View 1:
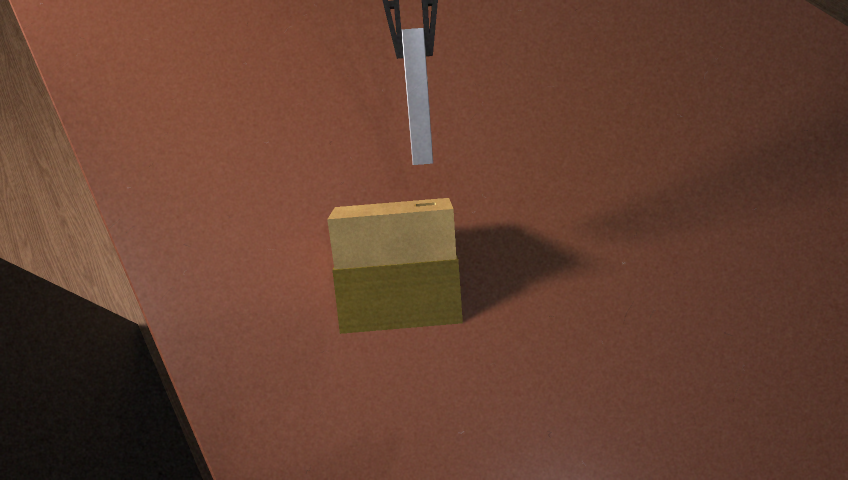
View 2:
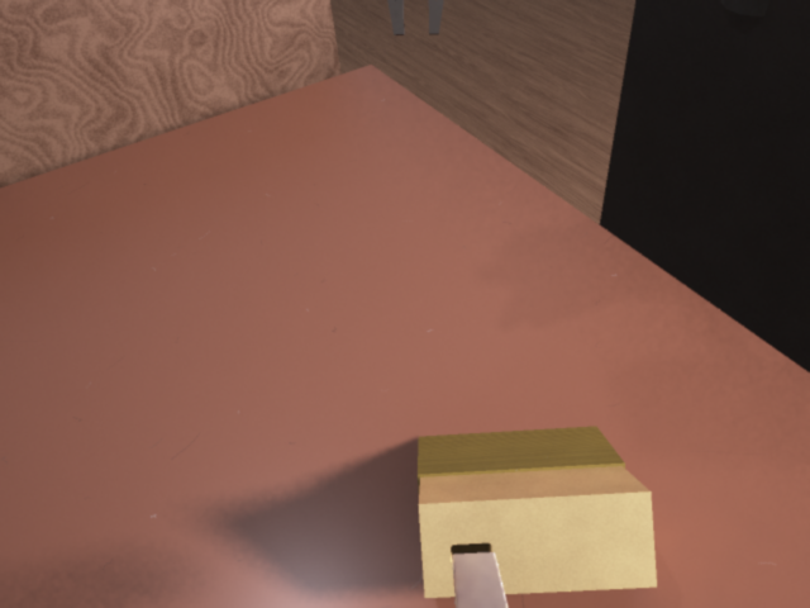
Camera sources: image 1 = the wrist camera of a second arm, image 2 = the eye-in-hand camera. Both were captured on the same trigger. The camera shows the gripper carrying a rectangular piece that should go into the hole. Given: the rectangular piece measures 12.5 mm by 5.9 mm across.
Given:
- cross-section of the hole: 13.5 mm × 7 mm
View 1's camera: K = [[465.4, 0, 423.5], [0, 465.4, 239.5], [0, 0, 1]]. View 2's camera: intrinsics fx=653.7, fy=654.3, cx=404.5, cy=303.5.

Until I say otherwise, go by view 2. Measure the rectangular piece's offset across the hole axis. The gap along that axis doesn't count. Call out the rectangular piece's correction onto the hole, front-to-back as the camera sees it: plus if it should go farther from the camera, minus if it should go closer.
+8.0 mm
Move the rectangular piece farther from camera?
Yes
